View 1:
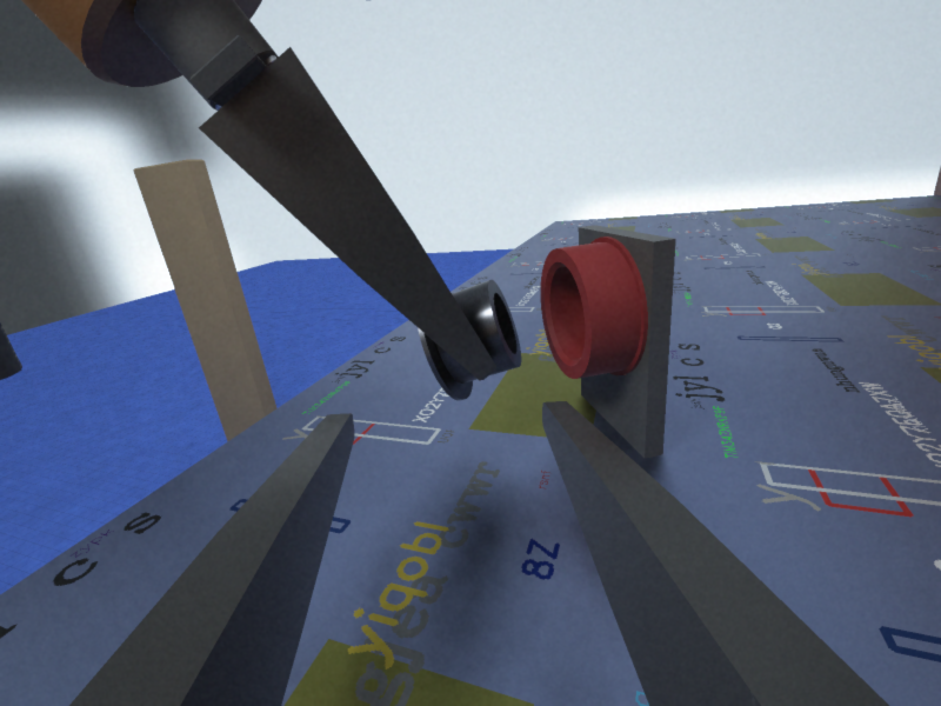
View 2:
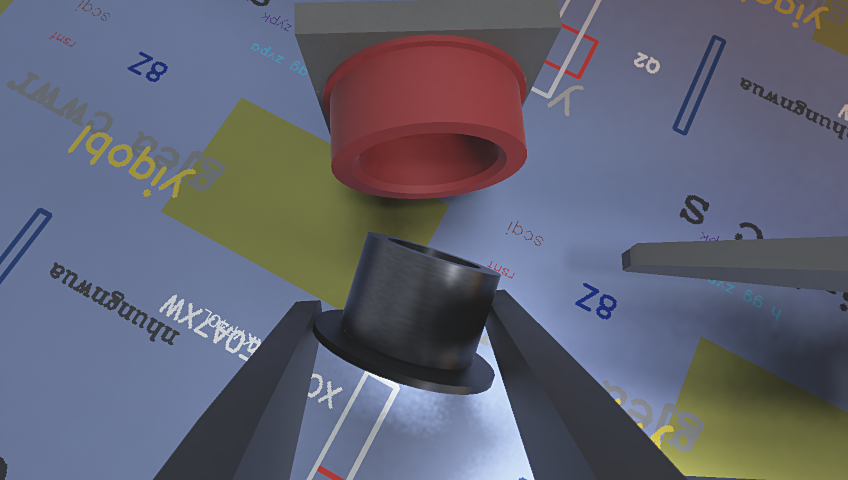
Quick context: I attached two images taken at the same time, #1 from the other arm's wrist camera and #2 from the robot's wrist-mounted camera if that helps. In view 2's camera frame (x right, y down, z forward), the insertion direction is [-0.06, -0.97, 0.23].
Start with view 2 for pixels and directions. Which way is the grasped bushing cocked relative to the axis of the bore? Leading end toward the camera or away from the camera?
toward
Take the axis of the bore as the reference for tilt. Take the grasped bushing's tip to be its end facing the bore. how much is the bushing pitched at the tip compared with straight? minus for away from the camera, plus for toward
+16°
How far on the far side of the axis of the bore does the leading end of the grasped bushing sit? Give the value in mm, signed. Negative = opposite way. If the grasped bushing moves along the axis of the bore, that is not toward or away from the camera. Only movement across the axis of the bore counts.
-0.3
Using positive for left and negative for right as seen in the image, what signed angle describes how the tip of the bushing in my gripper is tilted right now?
-22°
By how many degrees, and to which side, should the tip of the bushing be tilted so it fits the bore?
22° to the left
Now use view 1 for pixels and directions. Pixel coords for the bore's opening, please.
[562, 314]
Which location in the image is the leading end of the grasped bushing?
[505, 323]
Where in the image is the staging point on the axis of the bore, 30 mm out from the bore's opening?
[493, 326]
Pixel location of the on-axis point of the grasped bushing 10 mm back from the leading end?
[483, 330]
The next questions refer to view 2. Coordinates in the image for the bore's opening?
[429, 168]
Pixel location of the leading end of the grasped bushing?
[434, 253]
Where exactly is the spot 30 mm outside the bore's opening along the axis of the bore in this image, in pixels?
[436, 271]
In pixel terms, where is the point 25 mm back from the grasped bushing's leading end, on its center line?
[406, 339]
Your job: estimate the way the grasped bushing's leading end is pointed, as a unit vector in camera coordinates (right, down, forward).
[0.30, -0.95, -0.05]
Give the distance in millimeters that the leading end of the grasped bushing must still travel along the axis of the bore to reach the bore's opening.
24.8 mm
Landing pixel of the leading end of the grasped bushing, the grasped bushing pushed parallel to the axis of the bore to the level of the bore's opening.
[428, 167]
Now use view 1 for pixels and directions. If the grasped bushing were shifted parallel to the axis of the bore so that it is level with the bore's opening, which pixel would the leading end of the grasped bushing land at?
[562, 314]
